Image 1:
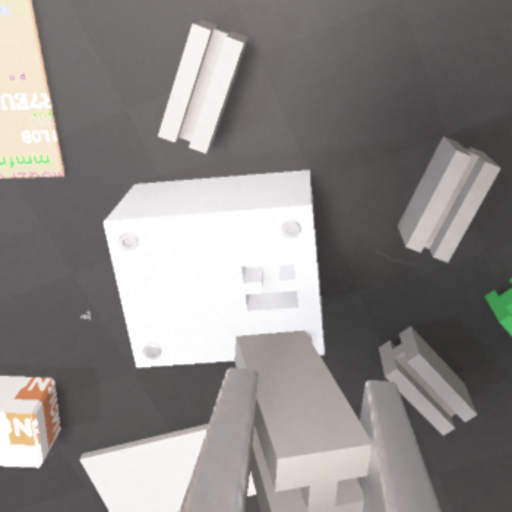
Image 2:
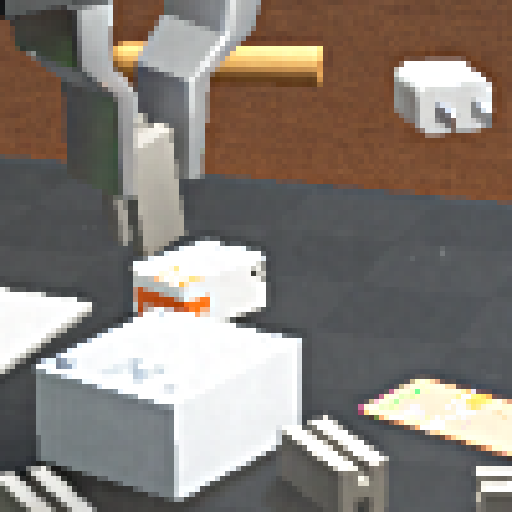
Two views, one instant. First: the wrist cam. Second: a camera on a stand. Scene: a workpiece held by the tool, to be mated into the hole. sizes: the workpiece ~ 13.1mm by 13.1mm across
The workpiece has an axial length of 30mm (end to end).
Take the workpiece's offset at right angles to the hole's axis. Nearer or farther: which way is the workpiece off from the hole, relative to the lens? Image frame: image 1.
Nearer
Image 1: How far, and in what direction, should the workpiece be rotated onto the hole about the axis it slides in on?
10.4 degrees counterclockwise
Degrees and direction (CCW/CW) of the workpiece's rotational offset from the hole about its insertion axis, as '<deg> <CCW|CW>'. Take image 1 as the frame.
10.4 CW
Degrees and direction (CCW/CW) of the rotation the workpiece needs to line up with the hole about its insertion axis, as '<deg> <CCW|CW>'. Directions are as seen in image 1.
10.4 CCW
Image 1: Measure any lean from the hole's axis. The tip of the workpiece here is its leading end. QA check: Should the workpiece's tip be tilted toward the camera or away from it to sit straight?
The tip should be tilted 9.8° toward the camera.
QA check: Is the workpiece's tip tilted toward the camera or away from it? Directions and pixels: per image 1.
The tip is tilted 9.8° away from the camera.
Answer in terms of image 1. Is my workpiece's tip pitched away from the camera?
Yes.
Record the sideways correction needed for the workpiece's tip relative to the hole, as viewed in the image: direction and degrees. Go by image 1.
Right, 16.2°
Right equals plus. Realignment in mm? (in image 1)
-1.3 mm
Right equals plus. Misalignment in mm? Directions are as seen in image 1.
1.3 mm
